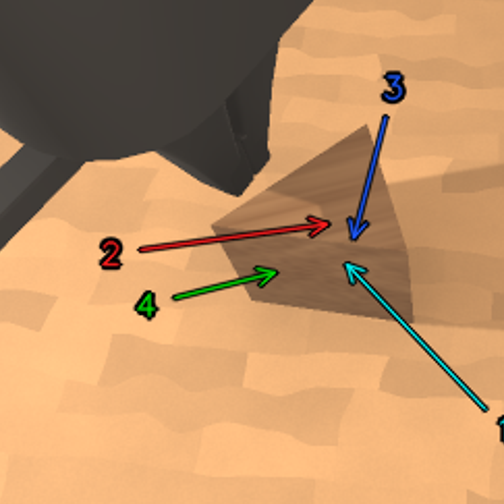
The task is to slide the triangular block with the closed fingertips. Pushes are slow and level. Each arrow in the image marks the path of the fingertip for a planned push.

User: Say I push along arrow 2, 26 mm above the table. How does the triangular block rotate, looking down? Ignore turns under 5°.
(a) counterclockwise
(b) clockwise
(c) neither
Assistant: a
